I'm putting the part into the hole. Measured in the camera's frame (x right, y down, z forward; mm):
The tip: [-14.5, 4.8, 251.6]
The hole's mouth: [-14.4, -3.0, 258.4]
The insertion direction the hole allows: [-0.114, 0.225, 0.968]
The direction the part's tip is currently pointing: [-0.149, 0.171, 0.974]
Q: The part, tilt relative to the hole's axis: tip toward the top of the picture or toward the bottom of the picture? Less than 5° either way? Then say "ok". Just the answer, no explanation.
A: ok
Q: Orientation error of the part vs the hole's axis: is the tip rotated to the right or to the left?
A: left
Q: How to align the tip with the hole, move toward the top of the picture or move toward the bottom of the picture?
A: up
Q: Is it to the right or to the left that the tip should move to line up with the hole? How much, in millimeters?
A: 0.6 mm right
